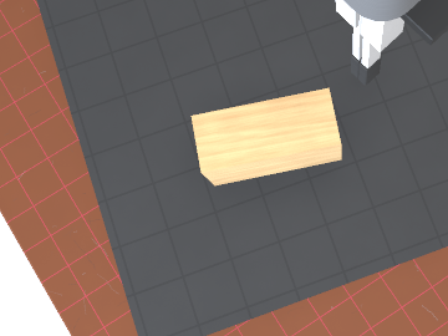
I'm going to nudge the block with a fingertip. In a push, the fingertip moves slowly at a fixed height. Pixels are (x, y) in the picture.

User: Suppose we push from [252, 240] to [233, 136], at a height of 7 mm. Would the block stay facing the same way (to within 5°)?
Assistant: No.
